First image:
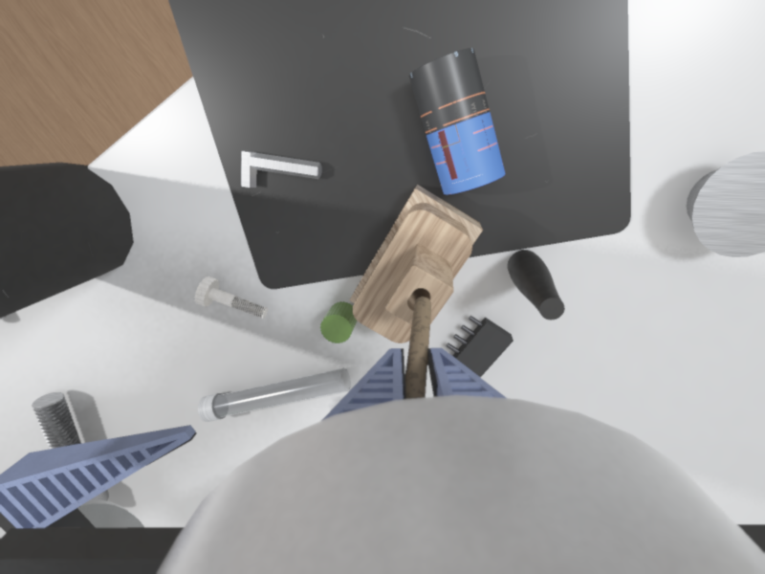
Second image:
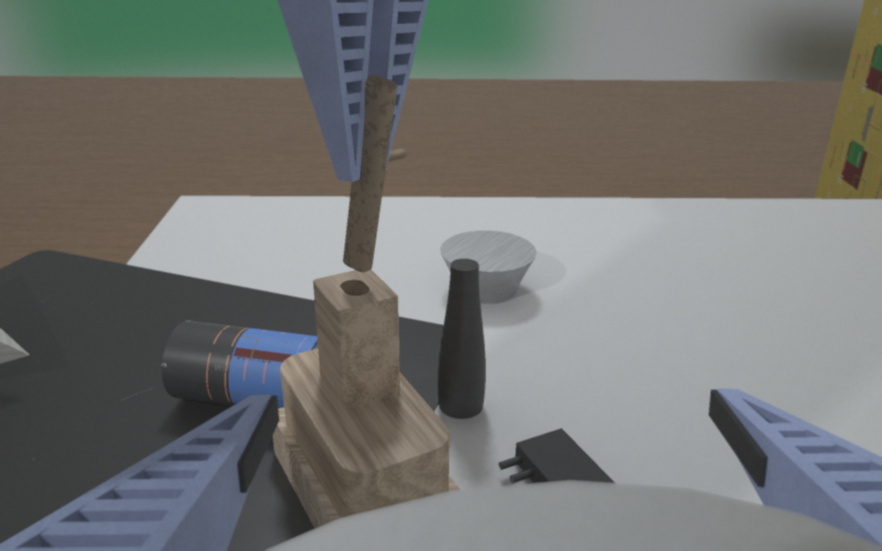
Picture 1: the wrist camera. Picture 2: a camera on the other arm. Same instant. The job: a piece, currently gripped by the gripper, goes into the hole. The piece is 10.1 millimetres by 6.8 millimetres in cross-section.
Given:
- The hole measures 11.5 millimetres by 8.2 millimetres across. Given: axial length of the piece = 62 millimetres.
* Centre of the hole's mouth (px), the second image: [354, 287]
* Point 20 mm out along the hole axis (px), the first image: [416, 319]
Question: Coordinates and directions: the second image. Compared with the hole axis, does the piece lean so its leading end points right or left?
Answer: Left
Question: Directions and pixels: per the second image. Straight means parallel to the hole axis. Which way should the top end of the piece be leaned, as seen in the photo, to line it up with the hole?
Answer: Left
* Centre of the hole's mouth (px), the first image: [419, 299]
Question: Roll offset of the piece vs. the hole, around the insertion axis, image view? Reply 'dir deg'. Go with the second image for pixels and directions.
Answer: ccw 31
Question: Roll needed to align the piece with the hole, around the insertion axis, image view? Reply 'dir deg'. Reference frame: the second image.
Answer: cw 31
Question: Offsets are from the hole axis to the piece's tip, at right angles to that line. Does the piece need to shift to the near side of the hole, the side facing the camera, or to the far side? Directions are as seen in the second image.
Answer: near
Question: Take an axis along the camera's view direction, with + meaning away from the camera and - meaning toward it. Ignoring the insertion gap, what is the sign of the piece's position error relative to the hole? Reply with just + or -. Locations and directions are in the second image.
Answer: +
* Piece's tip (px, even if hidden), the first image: [423, 306]
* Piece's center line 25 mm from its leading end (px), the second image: [365, 196]
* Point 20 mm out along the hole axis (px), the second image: [352, 231]
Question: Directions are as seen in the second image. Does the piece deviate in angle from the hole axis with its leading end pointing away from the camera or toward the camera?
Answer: Away
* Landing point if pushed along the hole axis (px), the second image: [358, 285]
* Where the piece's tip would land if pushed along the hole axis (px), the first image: [423, 299]
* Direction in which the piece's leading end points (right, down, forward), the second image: [-0.16, 0.82, 0.55]
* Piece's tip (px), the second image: [357, 265]
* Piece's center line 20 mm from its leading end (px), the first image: [420, 337]
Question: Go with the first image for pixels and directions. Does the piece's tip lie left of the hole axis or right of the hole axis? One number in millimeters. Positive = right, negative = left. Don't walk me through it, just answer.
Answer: 2
